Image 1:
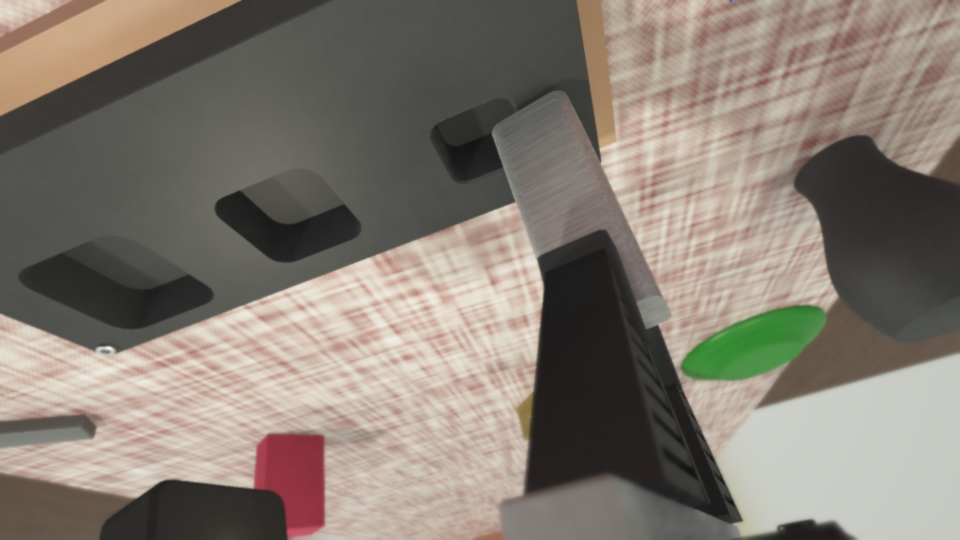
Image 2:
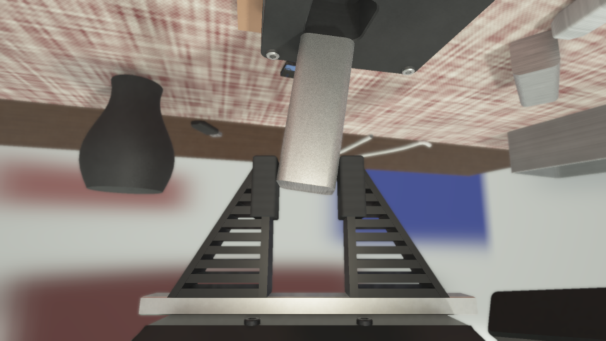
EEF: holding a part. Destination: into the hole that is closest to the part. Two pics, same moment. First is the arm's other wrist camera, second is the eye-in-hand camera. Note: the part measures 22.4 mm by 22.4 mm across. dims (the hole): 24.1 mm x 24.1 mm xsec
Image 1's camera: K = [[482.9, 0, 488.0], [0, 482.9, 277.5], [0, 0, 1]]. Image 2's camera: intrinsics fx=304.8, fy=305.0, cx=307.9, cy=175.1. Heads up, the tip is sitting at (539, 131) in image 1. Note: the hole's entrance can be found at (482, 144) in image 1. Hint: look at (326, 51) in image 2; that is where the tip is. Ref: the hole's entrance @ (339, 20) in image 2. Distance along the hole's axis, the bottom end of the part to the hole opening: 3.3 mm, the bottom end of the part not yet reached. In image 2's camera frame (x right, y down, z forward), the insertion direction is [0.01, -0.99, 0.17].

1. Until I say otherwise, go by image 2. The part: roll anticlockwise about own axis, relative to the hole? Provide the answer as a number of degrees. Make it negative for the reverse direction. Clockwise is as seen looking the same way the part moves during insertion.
12
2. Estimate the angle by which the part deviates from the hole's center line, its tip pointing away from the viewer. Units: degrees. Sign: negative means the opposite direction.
2
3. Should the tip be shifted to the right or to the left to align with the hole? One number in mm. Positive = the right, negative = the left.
5.3
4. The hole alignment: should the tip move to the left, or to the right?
Right
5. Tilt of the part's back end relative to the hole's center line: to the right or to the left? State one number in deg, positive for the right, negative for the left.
-8
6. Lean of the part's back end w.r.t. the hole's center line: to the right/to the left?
Left
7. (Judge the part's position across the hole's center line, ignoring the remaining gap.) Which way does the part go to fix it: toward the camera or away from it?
Toward the camera, 15.5 mm.
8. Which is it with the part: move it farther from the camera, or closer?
Move it closer to the camera, 15.5 mm.
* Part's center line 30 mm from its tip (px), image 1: (574, 217)
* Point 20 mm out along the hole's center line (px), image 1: (496, 192)
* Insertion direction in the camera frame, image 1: [-0.20, -0.80, 0.57]
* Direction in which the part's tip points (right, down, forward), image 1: [-0.25, -0.86, 0.45]
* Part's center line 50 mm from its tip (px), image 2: (309, 162)
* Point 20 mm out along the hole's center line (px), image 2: (339, 68)
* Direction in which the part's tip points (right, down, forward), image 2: [0.15, -0.97, 0.19]
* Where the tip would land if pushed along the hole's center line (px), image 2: (326, 44)
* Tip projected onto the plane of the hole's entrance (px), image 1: (536, 124)
